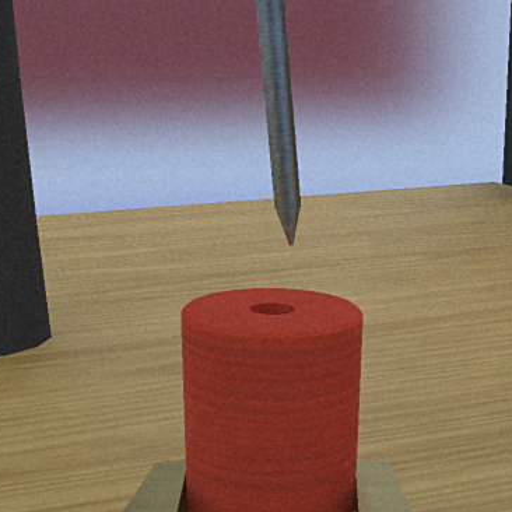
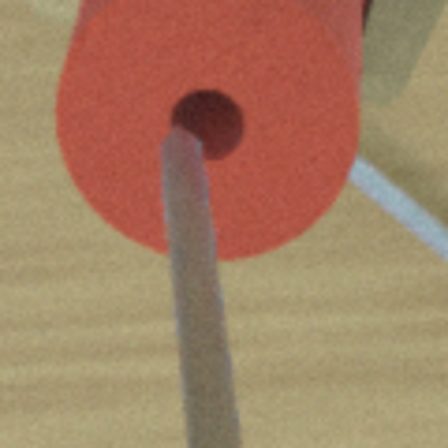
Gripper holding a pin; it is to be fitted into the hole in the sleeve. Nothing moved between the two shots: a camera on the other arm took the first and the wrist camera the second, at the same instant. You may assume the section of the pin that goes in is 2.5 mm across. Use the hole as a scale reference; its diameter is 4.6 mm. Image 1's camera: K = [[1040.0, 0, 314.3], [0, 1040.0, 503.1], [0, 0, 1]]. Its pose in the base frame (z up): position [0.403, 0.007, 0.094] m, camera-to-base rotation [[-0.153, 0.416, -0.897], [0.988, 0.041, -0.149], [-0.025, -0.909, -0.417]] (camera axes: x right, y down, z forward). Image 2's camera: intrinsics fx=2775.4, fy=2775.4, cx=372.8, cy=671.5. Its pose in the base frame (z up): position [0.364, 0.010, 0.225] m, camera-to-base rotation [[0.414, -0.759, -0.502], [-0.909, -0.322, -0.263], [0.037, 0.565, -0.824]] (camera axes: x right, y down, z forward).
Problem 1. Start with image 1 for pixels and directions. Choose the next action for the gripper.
Swing the pin's back end 5.7 deg to the right and 2.6 deg away from the viewer, pivoting on its tip. Move the pin 2 mm to the left and 2 mm away from the viewer. Then slide it straight in.
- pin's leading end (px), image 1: [291, 245]
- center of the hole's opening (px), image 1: [272, 308]
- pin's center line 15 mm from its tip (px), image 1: [276, 78]
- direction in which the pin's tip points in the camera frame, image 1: [0.08, 0.88, 0.47]
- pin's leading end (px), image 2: [178, 128]
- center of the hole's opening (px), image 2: [207, 125]
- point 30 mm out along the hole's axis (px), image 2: [174, 350]
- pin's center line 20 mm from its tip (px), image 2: [194, 269]
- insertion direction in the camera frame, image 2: [0.01, -0.55, 0.84]
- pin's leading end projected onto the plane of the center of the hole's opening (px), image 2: [185, 84]
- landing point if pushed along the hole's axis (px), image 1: [290, 314]
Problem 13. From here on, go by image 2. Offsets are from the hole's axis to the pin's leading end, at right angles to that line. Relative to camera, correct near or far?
Far
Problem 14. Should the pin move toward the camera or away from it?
away
